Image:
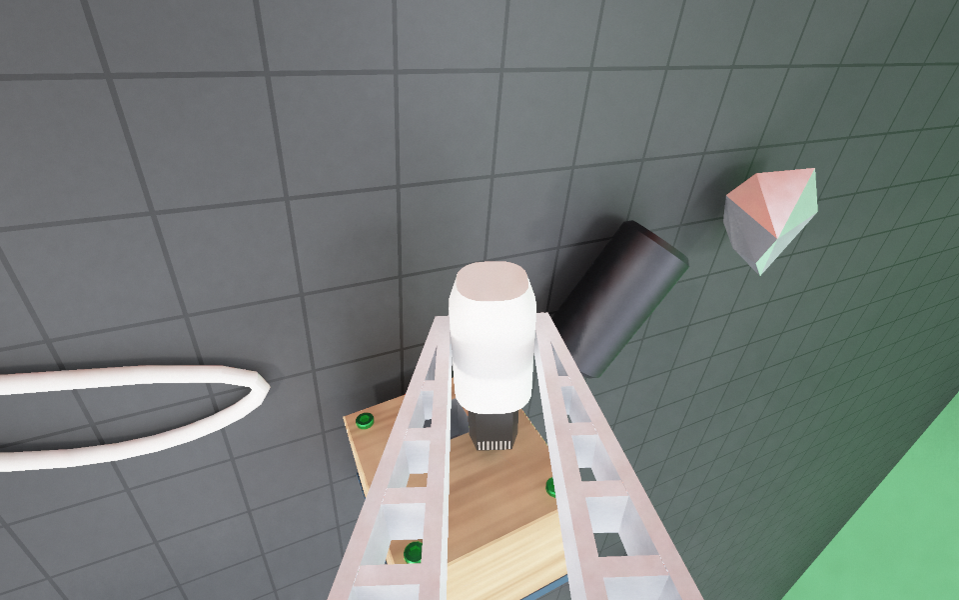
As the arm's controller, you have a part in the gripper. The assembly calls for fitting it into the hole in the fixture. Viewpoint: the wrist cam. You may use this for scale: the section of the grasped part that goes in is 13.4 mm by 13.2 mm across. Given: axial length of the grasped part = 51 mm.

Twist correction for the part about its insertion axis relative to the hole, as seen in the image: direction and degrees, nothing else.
counterclockwise 24°
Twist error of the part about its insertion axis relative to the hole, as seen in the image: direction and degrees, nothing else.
clockwise 24°
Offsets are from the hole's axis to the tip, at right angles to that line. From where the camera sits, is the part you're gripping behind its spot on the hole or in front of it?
In front
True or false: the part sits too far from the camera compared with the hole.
False
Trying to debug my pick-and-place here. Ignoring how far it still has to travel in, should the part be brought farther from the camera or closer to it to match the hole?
Farther
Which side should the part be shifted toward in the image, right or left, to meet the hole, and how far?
Left, 14 mm
